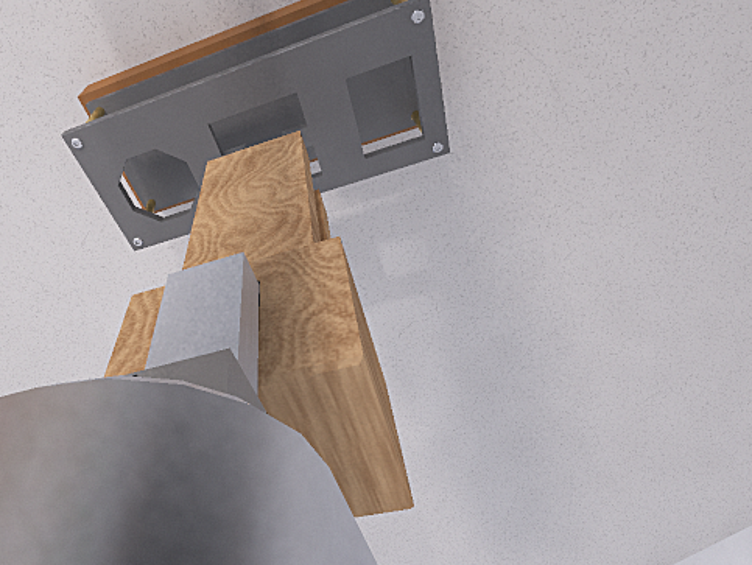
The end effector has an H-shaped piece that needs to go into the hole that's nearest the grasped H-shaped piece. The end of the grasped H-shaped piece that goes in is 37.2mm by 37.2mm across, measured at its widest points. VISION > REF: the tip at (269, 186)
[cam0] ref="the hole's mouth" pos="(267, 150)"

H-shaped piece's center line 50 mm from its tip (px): (268, 260)
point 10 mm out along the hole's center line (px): (267, 160)
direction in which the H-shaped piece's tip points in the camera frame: [0.01, -0.62, 0.79]
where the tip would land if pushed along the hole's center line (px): (268, 146)
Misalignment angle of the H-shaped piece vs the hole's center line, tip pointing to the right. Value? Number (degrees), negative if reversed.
1
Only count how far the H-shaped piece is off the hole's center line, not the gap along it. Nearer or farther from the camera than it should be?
nearer
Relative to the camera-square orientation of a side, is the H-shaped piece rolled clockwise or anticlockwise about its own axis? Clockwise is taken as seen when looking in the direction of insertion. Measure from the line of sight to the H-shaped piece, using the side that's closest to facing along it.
anticlockwise
